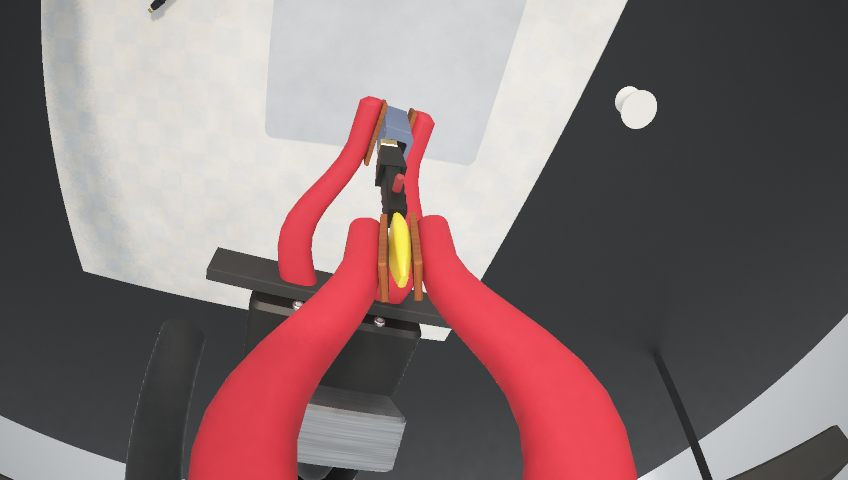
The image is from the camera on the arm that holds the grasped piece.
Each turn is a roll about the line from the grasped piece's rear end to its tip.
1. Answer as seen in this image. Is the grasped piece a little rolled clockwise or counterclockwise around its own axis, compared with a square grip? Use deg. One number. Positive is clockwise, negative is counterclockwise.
+14

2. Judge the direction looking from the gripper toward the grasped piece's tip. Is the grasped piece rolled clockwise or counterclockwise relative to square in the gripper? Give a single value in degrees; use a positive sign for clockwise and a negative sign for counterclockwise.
+14
